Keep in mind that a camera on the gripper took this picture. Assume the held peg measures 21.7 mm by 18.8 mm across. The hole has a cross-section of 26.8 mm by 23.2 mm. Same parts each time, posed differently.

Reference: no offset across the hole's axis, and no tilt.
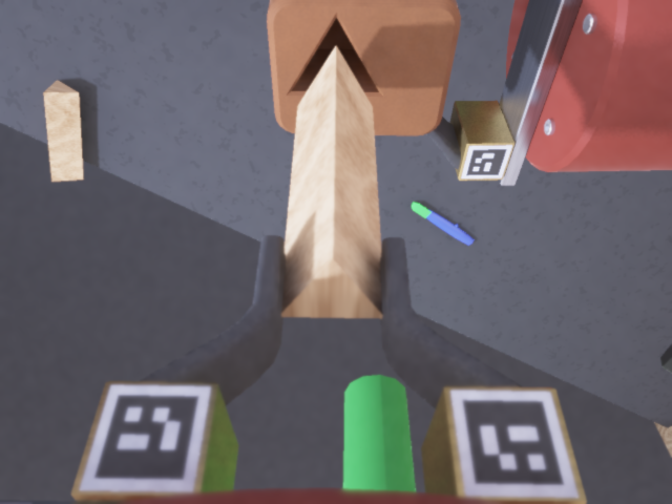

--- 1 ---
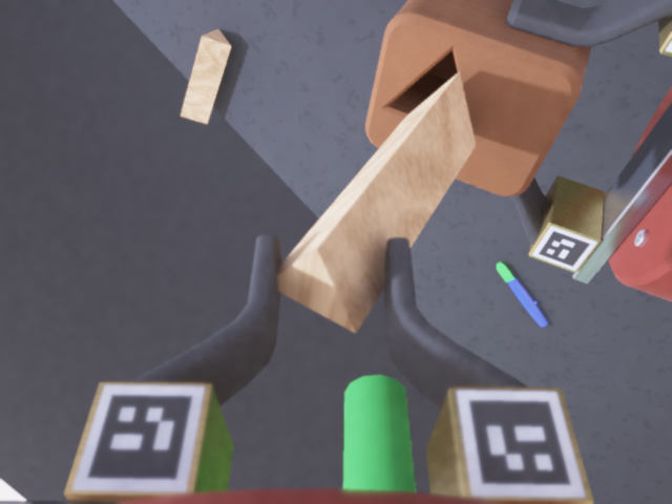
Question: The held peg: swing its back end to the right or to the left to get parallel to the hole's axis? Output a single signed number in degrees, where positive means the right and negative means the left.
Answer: 5.2

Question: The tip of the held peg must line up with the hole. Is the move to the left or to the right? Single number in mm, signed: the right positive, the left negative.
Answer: -4.1

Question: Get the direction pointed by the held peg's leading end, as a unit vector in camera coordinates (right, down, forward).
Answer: [0.49, -0.63, 0.60]

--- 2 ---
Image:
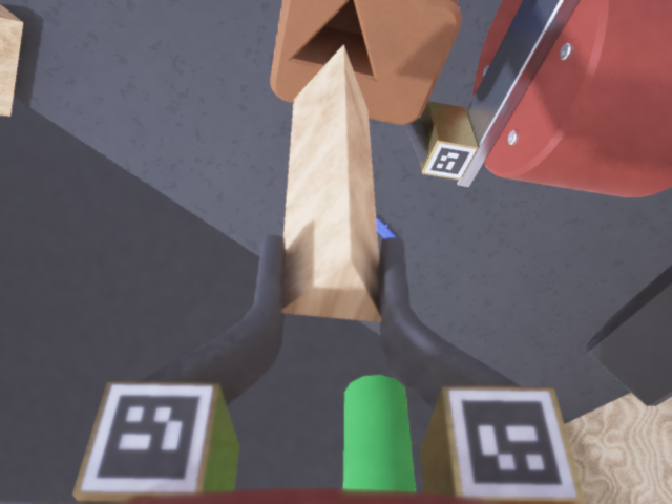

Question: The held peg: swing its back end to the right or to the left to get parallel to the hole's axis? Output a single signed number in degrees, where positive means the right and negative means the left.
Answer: -0.5

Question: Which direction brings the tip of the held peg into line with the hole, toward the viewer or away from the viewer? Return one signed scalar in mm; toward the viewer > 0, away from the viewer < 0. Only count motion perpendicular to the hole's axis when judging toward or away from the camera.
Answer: -0.4

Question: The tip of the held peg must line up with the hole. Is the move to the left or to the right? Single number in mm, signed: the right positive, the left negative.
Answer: 1.3

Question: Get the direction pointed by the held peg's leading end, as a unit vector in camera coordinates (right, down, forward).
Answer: [0.00, -0.77, 0.64]

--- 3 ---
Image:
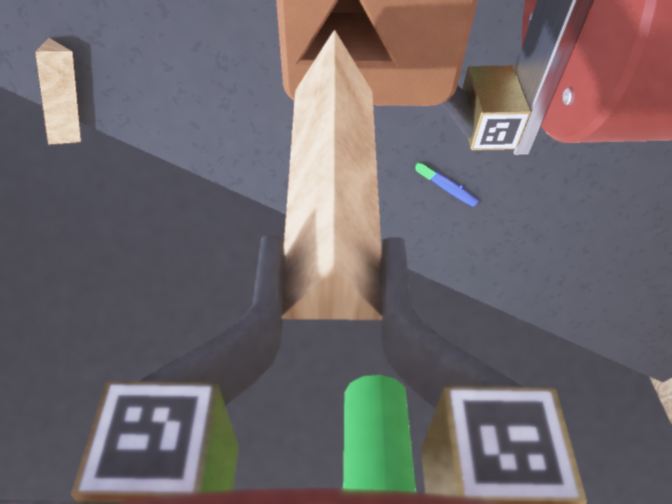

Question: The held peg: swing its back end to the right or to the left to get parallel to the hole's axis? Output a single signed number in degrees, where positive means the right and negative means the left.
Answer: 0.0

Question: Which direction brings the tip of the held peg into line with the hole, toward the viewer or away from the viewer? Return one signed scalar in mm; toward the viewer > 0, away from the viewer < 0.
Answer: 4.0

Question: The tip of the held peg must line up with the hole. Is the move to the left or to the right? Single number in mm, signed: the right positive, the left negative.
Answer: 3.8

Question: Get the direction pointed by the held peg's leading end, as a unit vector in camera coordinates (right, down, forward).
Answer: [0.00, -0.82, 0.58]

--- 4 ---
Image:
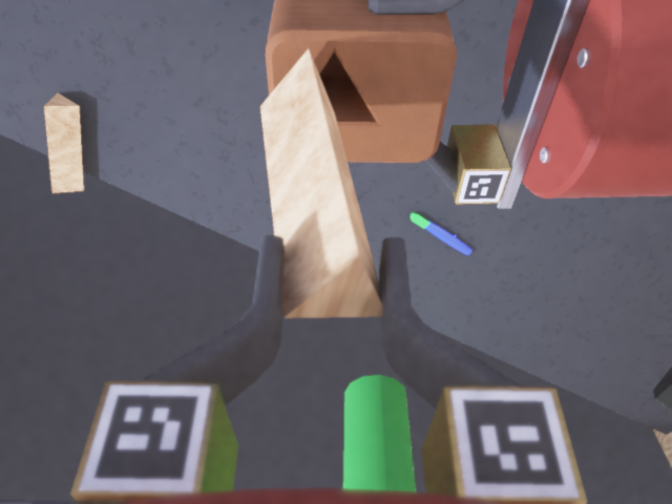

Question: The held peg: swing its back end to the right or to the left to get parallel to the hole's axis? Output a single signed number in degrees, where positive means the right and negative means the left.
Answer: -9.3

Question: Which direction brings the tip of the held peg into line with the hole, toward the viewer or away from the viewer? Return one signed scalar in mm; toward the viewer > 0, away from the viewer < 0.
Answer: -5.8

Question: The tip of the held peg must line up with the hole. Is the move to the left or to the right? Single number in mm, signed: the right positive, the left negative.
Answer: 9.4

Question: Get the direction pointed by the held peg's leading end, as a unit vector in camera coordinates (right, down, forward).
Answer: [-0.15, -0.75, 0.64]

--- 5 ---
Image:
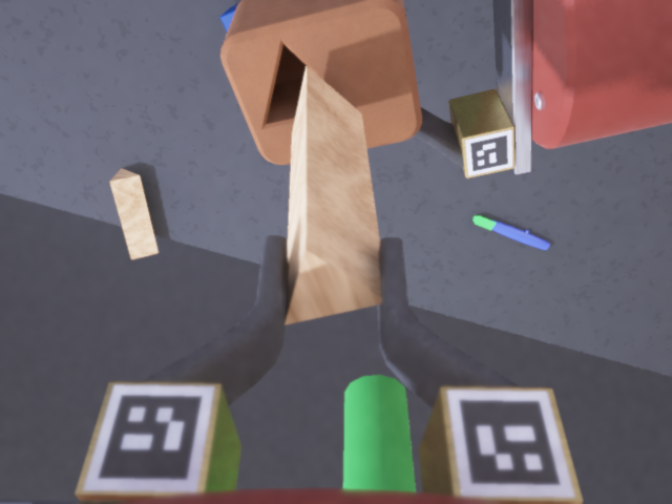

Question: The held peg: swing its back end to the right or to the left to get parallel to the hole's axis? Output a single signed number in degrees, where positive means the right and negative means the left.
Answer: -2.8

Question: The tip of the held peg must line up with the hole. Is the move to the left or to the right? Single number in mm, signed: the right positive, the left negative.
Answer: -6.3

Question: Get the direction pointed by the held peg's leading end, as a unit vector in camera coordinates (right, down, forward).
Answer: [-0.04, -0.69, 0.72]

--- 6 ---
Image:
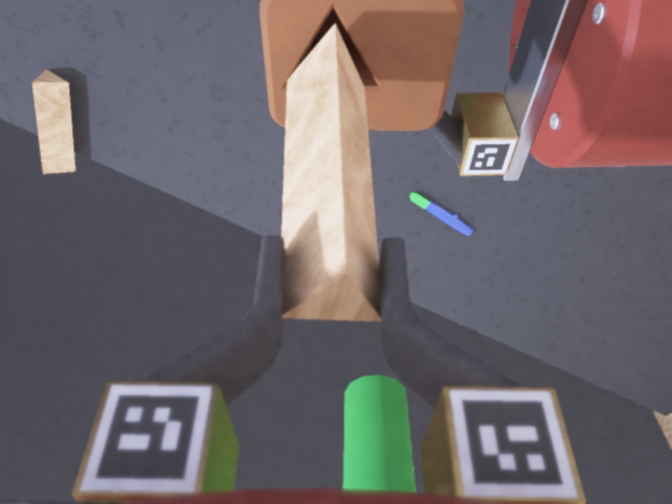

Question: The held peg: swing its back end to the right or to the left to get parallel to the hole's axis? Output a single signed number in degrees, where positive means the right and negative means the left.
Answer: -1.7

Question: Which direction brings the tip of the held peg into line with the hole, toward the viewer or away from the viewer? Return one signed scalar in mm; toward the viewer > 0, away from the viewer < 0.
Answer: -2.1

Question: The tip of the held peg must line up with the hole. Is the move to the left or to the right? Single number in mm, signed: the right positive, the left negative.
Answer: 1.0

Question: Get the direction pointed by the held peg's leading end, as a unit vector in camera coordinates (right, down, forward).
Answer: [-0.02, -0.84, 0.55]

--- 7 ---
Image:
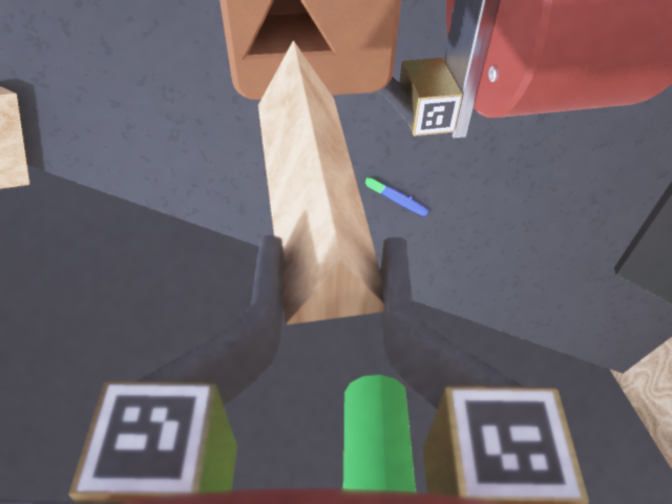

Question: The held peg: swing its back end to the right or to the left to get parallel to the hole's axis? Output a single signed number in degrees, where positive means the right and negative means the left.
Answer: -2.3

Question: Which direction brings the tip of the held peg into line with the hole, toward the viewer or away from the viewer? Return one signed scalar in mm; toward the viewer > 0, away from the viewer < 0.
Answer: 2.9

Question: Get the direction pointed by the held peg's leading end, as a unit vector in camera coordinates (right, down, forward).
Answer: [-0.16, -0.77, 0.61]
